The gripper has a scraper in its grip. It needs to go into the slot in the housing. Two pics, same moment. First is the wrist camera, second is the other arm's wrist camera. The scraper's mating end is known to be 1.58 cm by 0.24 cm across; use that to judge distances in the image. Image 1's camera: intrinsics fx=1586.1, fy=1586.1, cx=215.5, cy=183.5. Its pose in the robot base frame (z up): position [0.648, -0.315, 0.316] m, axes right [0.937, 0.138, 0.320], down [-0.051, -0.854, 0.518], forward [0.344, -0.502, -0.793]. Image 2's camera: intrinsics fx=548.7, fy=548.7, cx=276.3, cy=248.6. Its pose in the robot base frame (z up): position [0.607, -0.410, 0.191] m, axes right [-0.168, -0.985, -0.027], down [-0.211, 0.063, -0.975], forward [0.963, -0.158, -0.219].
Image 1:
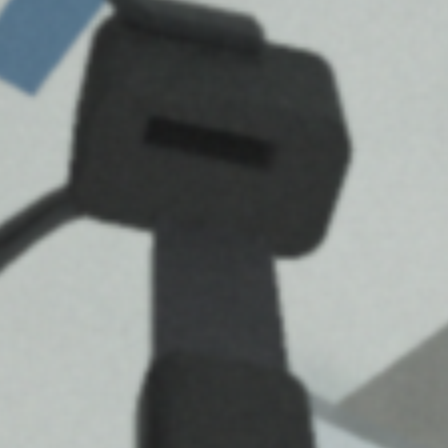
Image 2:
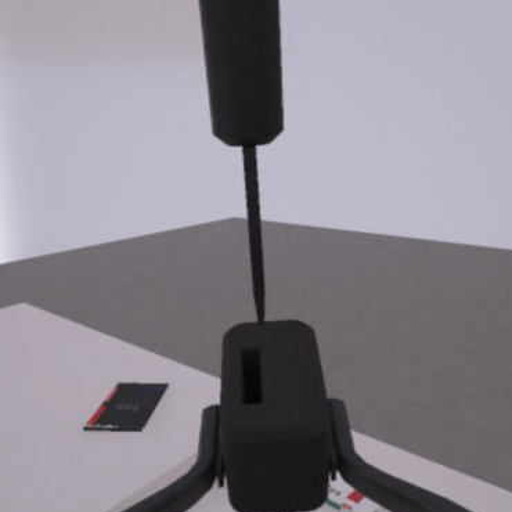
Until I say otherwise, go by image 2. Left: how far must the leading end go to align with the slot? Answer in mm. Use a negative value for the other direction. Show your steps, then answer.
Leading end at [260, 303], slot at [251, 373]
Gap along the axis ≈ 19.2 mm
Pushed straight in, it lands at [264, 370]
Its miss has a component of 13.3 px right
Scale that way ≈ 4.32 px/mm
Offset = 13.3 / 4.32 = 3.1 mm
=> +3.1

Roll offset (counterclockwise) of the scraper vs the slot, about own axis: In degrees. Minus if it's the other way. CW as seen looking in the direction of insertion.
0

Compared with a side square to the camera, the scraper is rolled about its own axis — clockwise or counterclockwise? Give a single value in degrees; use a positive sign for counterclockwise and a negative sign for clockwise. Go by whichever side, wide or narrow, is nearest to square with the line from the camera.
0

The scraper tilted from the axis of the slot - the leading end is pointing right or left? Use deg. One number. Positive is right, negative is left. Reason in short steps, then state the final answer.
Leading end at [260, 303]
50 mm back along its center line: [243, 62]
If it were straight, that would be at [246, 61]
The difference has a component of 2.4 px left
At about 5.95 px/mm, that's 2.4 / 5.95 = 0.4 mm
Its tail end leans asin(0.4 / 50) = 0° that way
=> 0

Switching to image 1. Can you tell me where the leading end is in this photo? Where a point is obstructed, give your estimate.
[211, 230]

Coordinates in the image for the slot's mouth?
[208, 144]

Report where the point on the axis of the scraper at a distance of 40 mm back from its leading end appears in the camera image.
[222, 407]

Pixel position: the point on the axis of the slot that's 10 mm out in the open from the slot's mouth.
[210, 177]

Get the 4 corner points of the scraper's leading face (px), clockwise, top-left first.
[155, 214], [269, 238], [266, 246], [153, 222]

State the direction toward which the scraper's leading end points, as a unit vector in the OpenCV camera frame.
[-0.03, -0.45, 0.89]

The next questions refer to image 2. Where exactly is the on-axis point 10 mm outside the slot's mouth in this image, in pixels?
[248, 339]

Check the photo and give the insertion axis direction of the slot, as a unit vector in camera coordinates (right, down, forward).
[0.03, 0.86, 0.51]

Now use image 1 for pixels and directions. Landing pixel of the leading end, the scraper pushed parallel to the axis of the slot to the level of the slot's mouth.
[207, 164]

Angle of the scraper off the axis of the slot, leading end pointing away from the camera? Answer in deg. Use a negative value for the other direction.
0
